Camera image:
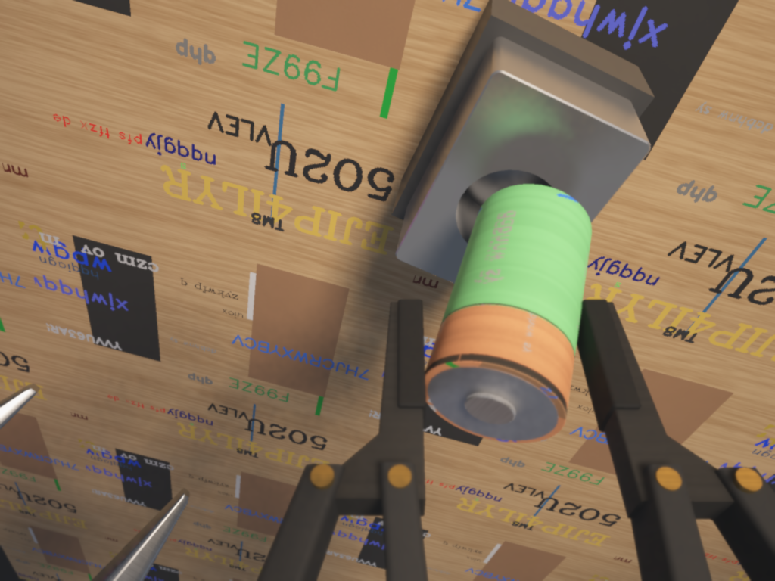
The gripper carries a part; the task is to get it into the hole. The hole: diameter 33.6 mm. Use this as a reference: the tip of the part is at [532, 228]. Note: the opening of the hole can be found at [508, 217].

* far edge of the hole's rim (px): [510, 258]
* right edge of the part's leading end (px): [591, 232]
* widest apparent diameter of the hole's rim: 106 px
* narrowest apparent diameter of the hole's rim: 88 px
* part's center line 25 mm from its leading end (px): [517, 290]
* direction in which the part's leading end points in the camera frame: [0.31, -0.73, 0.61]
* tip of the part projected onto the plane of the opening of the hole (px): [530, 201]
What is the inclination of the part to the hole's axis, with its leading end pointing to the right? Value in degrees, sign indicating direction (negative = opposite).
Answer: 11
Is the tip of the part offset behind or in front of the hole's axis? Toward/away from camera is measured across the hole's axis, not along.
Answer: in front
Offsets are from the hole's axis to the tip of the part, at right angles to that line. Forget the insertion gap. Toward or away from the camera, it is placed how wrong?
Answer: Too much toward the camera
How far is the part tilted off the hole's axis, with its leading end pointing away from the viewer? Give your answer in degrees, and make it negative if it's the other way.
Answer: -8
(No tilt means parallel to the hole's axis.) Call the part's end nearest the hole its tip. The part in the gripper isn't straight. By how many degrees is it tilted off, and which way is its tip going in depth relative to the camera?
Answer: 8°, tip toward the camera
